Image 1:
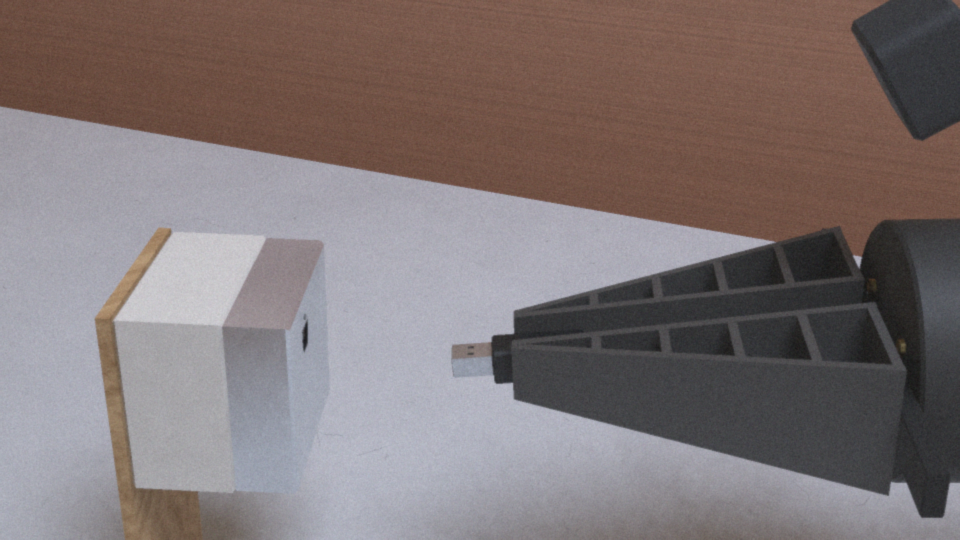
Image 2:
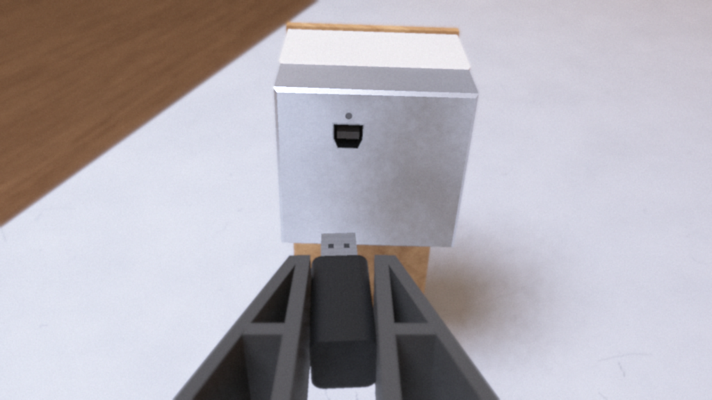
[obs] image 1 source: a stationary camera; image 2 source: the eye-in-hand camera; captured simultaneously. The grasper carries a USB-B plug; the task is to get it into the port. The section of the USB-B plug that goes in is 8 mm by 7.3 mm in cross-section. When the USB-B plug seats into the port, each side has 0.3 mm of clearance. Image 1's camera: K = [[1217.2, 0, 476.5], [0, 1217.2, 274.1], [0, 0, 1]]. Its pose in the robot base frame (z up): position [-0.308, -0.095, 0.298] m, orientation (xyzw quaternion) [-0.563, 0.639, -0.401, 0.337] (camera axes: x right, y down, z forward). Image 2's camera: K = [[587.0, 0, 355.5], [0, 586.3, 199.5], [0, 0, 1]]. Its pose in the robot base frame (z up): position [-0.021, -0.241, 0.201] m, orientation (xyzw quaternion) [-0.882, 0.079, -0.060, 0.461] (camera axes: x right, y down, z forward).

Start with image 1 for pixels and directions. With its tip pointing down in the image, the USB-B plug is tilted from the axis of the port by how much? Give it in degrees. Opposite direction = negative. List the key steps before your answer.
Tip at (452, 362)
10 mm back along its center line: (486, 360)
If it were straight, that would be at (486, 363)
The difference has a component of 3.9 px up in the image
At about 3.39 px/mm, that's 3.9 / 3.39 = 1.2 mm
Its tail end leans asin(1.2 / 10) = 7° that way, so its tip points down in the image
So: 7

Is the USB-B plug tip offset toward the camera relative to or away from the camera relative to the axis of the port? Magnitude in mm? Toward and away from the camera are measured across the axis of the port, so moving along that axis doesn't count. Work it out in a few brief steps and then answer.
Image 1: tip at (452, 362), port at (305, 336)
Image 2: tip at (338, 245), port at (348, 136)
Let g be the gap along the axis, d the offset away from image 1's camera, and s the offset downward in image 1
s ≈ 5.5 mm
In image 1 it looks 43.5 mm out along the axis: 0.98 g + 0.18 d = 43.5
In image 2 it looks -1.6 mm across the axis (right is positive): 0.86 d - 0.51 s = -1.6
Solving: g = 44.1 mm, d = 1.4 mm
So: 1.4 mm away
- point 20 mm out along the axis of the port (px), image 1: (372, 339)
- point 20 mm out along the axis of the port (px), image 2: (347, 172)
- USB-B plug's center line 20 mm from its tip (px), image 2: (340, 298)
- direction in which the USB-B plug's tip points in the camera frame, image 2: [-0.05, -0.48, 0.88]
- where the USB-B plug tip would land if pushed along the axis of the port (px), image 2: (342, 152)
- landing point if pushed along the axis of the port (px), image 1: (305, 355)
